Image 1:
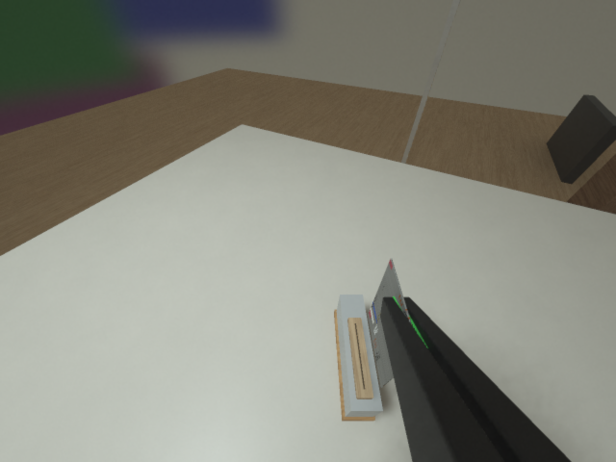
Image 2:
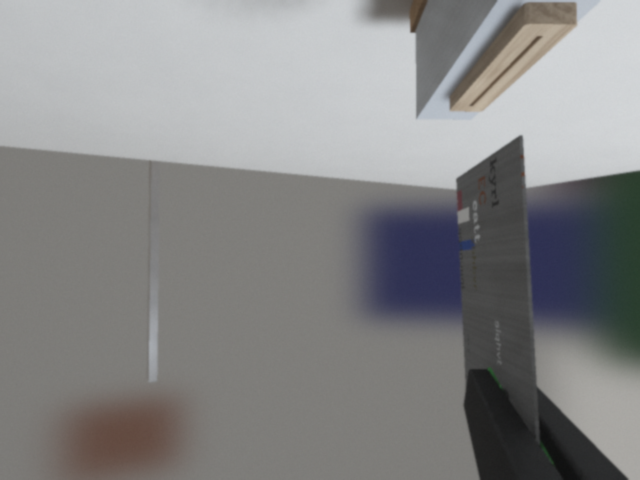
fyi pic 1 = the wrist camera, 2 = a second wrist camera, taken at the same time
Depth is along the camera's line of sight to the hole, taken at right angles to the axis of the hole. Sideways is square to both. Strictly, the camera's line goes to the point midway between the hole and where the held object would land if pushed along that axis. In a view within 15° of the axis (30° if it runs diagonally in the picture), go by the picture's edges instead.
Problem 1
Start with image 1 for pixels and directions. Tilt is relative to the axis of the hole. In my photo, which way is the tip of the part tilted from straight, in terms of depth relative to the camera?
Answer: Away from the camera
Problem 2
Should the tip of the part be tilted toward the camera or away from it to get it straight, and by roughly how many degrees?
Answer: Toward the camera, 2.2°
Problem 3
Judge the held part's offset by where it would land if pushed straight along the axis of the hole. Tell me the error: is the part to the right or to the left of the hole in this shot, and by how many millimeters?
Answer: To the right, 7.6 millimeters
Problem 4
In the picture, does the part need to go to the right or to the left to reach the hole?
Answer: It needs to go to the left.
